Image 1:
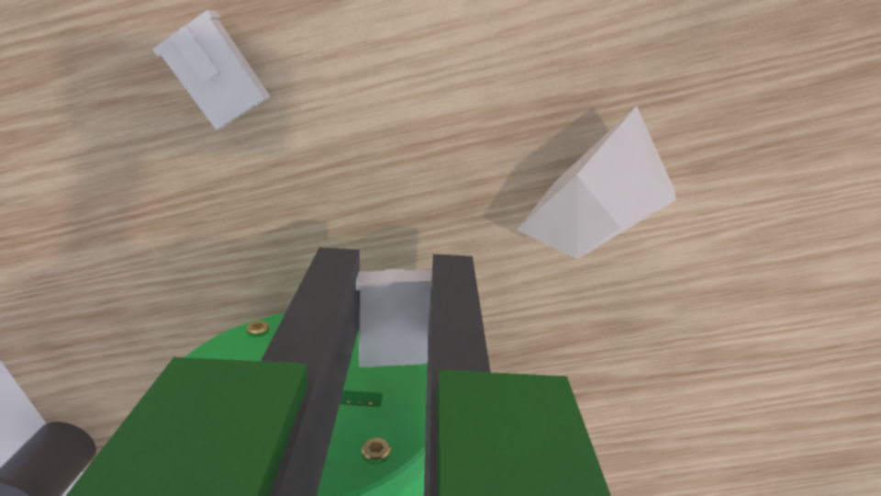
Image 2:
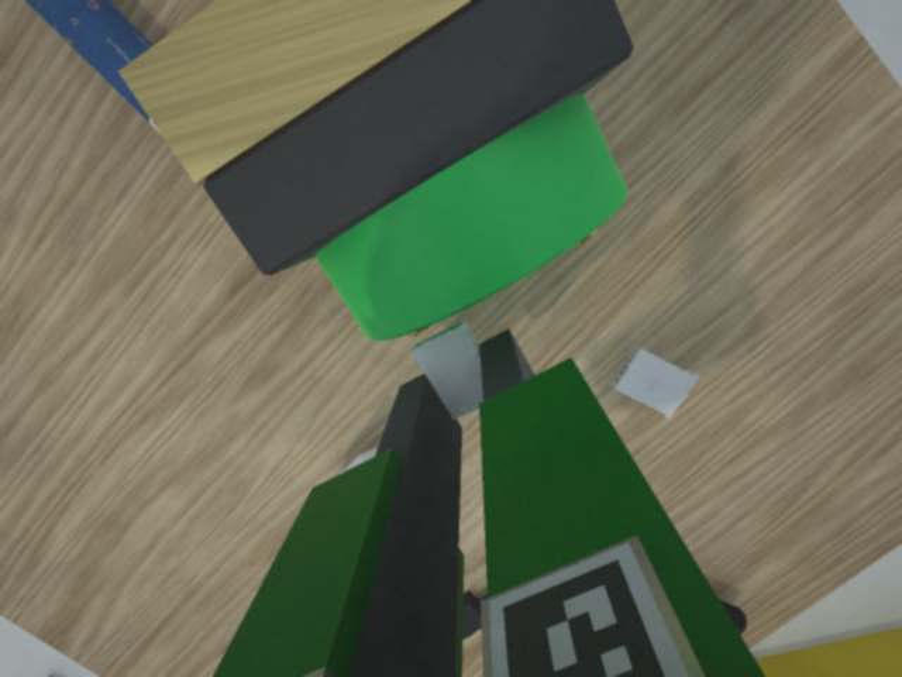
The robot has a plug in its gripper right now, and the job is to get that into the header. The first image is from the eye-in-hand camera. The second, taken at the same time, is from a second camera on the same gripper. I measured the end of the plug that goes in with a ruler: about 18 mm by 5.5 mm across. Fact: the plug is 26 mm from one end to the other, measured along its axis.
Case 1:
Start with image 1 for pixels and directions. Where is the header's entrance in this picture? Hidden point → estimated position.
[348, 397]
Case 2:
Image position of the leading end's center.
[392, 359]
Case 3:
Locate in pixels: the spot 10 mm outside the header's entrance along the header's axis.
[348, 367]
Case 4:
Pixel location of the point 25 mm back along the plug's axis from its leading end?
[395, 278]
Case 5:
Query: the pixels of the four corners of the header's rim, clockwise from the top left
[317, 388], [383, 392], [380, 407], [312, 402]
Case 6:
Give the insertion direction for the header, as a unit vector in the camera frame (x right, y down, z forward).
[-0.07, 0.90, 0.43]
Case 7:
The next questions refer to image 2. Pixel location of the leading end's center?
[437, 335]
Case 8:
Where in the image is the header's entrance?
[453, 288]
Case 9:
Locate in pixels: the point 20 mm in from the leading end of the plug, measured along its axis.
[470, 390]
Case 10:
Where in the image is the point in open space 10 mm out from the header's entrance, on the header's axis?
[470, 319]
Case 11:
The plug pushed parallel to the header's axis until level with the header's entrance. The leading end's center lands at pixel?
[419, 305]
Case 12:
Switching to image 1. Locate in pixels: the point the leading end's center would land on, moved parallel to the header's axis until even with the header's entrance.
[391, 390]
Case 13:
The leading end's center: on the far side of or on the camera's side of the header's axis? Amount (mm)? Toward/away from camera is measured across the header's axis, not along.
far side, 3 mm
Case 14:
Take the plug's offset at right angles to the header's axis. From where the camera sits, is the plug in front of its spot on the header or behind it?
behind
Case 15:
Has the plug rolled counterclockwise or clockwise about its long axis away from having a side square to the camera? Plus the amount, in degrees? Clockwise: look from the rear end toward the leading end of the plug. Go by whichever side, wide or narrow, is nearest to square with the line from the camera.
counterclockwise, 6.4°
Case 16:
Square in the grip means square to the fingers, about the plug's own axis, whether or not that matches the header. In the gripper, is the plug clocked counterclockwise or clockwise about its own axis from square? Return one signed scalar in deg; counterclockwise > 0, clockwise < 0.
9.8
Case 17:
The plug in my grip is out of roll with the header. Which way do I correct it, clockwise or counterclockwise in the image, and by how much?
Clockwise, by 11.4°.
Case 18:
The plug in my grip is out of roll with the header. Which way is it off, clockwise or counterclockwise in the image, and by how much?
Counterclockwise, by 11.4°.
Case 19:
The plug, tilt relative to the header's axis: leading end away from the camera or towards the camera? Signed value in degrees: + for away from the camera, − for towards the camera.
0.0
